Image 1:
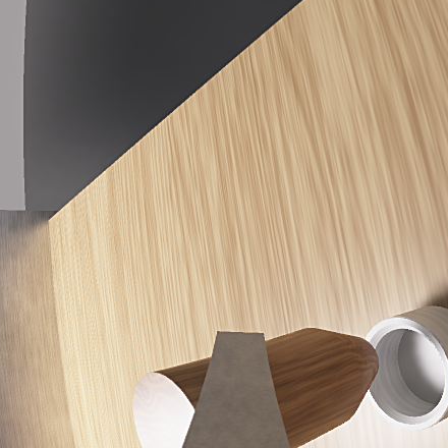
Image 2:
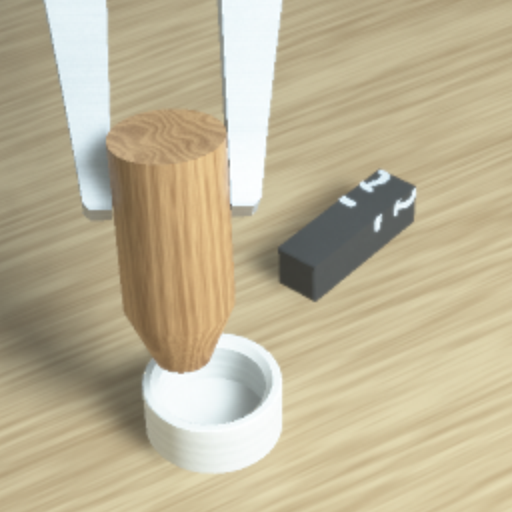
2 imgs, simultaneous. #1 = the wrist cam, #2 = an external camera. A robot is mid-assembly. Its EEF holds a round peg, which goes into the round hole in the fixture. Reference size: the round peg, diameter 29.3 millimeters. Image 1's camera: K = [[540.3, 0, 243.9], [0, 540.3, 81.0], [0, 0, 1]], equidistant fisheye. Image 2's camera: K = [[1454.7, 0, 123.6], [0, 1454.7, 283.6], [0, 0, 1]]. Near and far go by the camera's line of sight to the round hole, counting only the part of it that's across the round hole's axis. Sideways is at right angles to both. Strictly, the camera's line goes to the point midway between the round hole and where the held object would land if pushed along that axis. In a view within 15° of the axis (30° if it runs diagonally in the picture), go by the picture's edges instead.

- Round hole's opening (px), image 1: (402, 375)
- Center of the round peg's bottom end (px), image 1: (358, 360)
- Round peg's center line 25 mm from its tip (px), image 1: (299, 386)
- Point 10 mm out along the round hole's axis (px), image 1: (380, 383)
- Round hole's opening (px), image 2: (211, 379)
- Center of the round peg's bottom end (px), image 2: (183, 356)
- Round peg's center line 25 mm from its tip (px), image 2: (177, 278)
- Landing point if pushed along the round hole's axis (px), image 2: (186, 397)
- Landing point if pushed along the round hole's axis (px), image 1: (393, 348)
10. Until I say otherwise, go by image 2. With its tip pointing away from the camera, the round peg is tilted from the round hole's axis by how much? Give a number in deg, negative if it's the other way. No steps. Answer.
-8
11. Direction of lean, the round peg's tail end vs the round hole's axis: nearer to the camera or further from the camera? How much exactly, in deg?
Further, 8°
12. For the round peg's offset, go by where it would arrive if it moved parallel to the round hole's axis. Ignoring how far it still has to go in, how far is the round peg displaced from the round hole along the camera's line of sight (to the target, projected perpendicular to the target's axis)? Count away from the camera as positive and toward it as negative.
-5.9 mm
